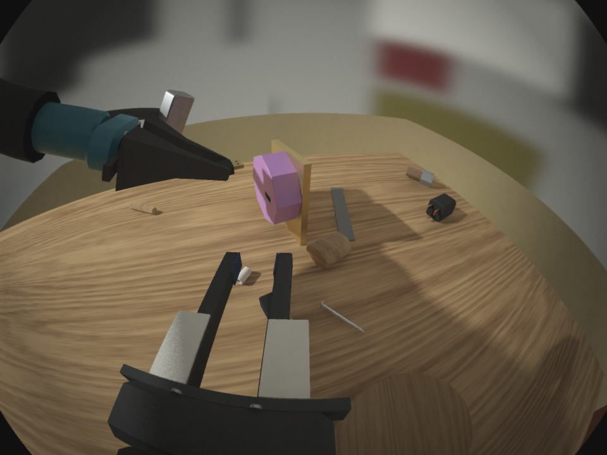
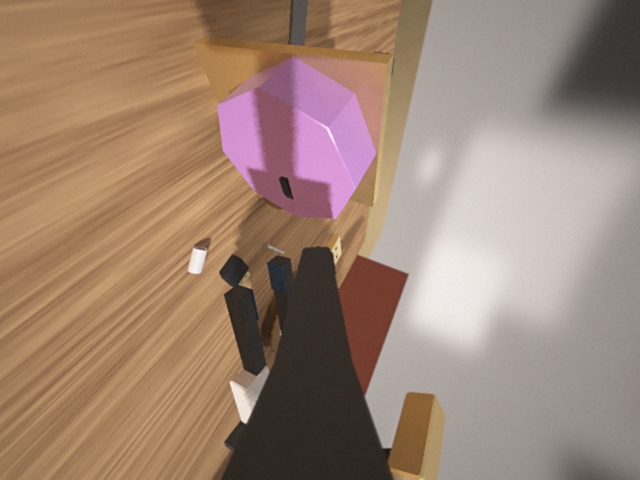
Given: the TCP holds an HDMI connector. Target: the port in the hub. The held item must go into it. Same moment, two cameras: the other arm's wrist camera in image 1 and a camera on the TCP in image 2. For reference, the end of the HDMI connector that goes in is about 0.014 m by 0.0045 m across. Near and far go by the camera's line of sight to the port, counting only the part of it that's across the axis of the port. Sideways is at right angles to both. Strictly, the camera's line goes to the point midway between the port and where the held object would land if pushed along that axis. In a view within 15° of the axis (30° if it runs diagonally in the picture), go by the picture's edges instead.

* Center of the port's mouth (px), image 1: (267, 197)
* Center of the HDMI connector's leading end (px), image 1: (242, 164)
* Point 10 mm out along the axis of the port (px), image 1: (257, 199)
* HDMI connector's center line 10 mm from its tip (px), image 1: (230, 166)
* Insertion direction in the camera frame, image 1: [0.88, -0.27, 0.38]
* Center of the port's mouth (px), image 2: (286, 187)
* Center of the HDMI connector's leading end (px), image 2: (335, 242)
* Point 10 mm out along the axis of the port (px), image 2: (275, 201)
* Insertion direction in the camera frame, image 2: [0.46, -0.76, 0.46]
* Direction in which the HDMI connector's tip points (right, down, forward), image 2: [0.45, -0.76, 0.46]
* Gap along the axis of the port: 21.0 mm
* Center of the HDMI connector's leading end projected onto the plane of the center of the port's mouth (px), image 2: (355, 207)
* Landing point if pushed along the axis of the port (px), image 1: (265, 159)
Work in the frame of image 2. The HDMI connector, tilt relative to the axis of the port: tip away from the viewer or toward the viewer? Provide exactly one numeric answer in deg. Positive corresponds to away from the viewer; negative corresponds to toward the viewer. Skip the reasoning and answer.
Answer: 0
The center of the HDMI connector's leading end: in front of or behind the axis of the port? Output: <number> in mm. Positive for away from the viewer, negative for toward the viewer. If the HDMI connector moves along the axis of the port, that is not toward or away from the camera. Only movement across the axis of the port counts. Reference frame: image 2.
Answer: -19.1
